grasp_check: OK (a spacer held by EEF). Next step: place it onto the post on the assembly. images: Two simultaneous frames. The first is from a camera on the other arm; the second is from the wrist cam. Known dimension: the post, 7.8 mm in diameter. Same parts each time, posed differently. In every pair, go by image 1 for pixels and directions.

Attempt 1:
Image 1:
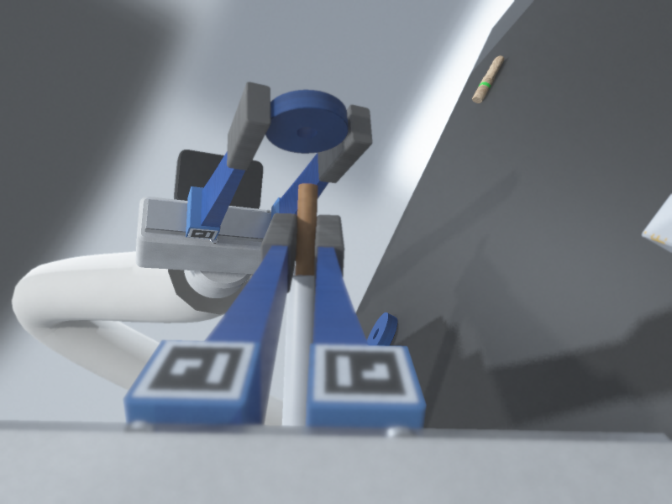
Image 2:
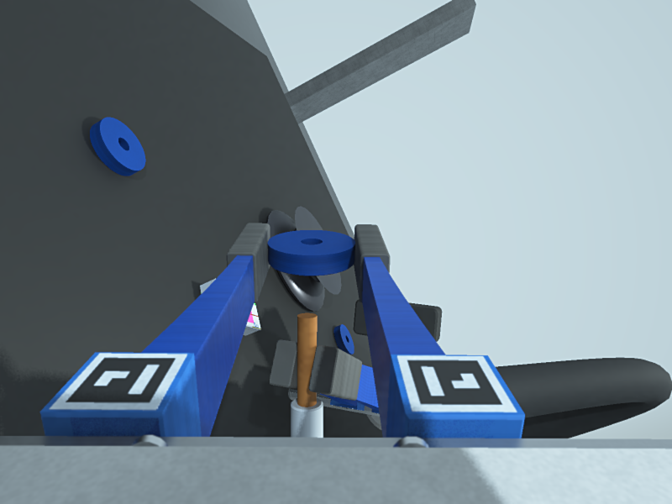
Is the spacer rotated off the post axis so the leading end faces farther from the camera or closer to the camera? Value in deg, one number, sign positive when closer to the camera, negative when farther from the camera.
10

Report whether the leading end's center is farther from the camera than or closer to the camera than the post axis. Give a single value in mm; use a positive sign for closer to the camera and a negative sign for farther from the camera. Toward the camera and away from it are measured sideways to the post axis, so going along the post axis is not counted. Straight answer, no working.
1

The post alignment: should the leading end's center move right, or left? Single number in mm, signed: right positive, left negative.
1

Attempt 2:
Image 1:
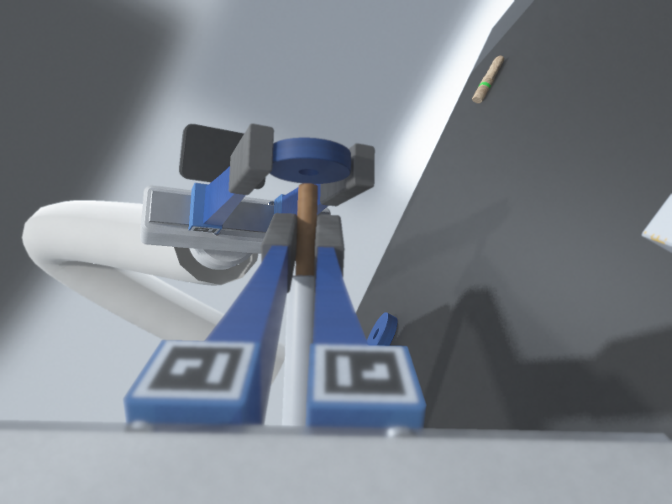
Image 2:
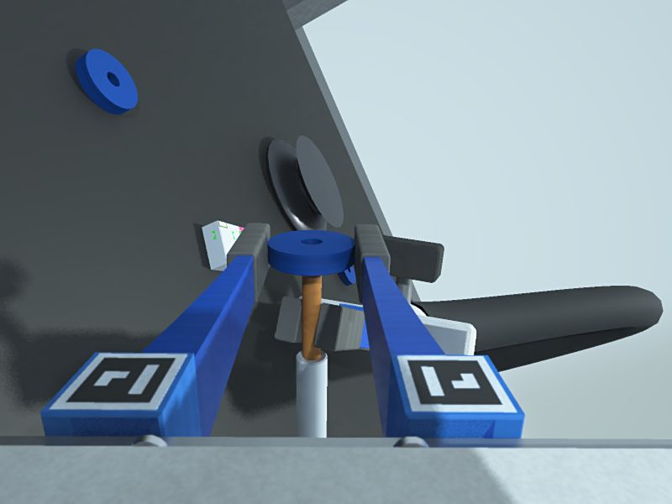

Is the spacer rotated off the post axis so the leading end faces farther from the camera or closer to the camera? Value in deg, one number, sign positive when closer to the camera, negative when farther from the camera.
0

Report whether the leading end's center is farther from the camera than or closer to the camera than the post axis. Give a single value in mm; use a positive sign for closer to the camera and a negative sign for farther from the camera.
0

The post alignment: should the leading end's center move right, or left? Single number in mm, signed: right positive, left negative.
0

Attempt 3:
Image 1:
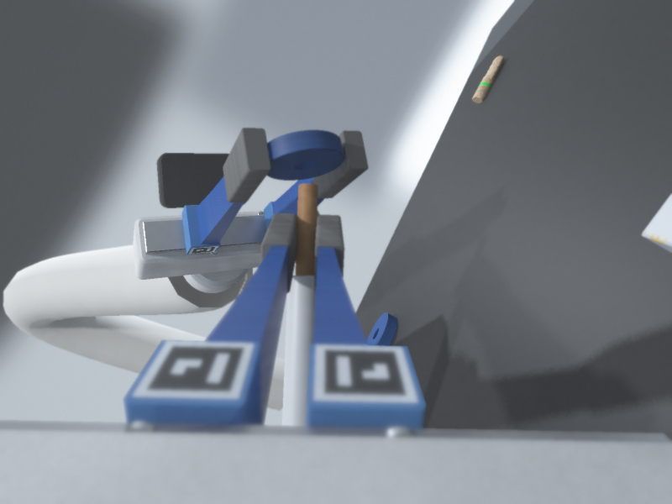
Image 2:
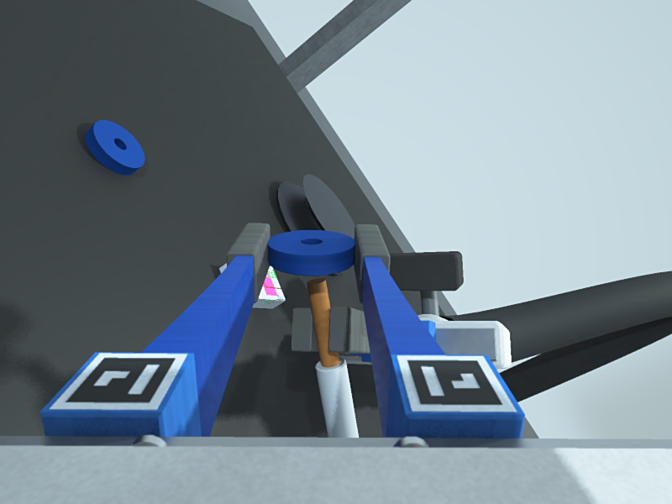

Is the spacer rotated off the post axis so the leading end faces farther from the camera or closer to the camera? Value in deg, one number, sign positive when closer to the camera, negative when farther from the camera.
2

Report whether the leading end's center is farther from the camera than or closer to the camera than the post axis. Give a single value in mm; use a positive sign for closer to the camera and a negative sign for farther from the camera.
-5

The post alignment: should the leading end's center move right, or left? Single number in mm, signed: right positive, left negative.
2

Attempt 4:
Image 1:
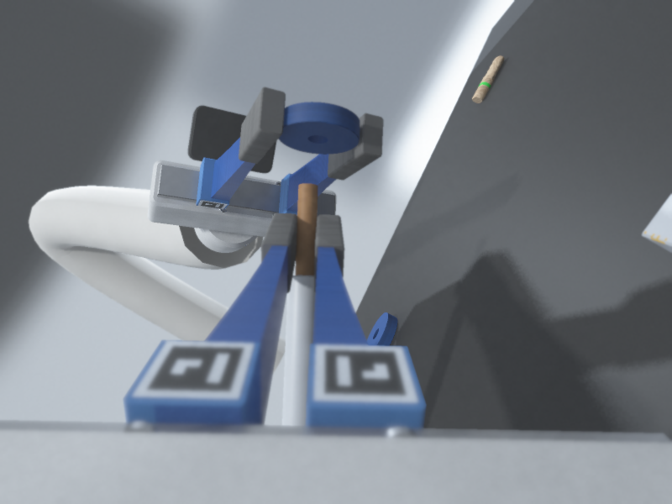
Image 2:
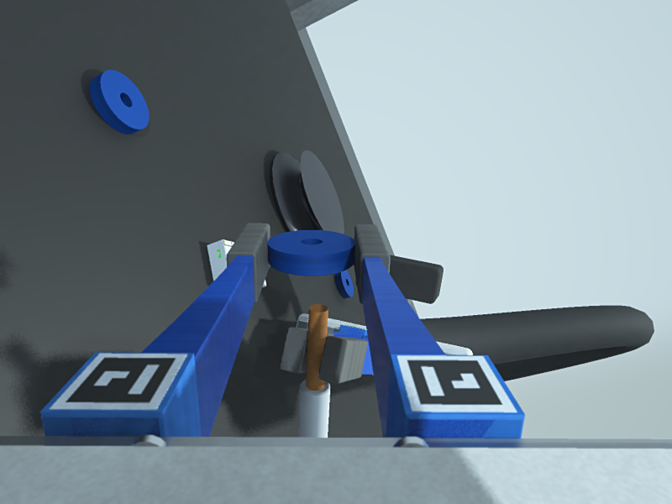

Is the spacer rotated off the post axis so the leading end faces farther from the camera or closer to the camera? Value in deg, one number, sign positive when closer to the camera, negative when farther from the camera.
1

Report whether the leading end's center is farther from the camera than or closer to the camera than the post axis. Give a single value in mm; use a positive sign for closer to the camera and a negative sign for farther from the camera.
-1

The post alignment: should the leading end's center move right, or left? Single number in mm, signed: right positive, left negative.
-3

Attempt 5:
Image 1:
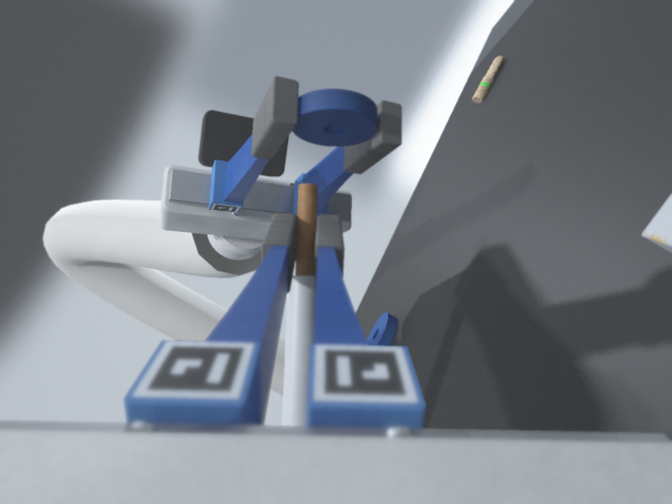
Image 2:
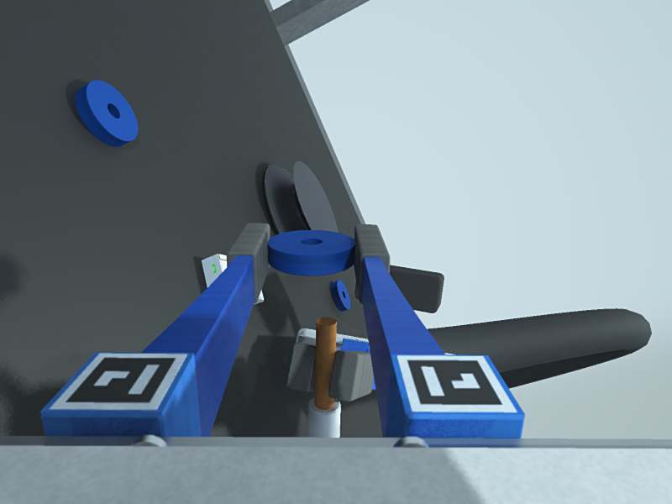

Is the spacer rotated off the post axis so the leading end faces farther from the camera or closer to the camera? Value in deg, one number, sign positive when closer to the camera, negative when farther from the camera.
2

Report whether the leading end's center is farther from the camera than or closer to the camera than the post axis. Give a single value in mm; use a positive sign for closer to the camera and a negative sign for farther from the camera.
8

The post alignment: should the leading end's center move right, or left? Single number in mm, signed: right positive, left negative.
-9
